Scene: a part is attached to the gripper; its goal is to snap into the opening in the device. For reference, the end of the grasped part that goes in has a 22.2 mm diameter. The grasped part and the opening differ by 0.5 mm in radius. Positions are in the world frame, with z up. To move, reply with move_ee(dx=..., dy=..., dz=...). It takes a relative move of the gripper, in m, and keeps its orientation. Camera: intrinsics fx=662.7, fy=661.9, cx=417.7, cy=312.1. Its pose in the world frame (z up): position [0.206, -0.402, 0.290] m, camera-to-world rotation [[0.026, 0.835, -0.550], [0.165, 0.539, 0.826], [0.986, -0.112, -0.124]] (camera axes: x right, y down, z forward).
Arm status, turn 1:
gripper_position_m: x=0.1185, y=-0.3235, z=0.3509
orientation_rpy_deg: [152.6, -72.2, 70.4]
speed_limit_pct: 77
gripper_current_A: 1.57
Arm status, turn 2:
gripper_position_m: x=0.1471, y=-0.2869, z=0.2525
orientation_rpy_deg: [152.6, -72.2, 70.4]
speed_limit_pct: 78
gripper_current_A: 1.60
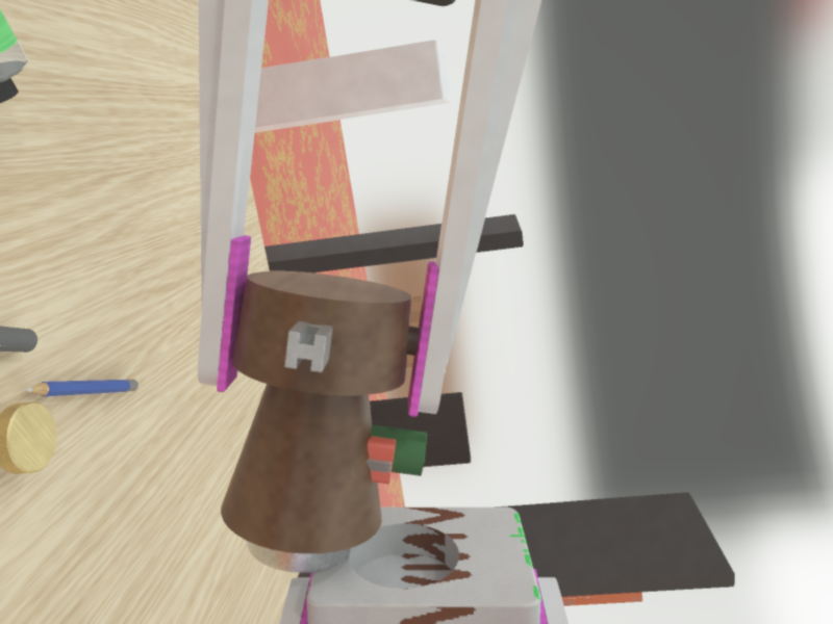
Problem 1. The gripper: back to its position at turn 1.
move_ee(dx=-0.0286, dy=-0.0366, dz=0.0984)

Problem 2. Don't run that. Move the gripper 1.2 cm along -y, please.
move_ee(dx=0.0000, dy=-0.0120, dz=0.0000)

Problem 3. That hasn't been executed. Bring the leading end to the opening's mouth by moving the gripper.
move_ee(dx=0.0023, dy=0.0044, dz=0.0218)
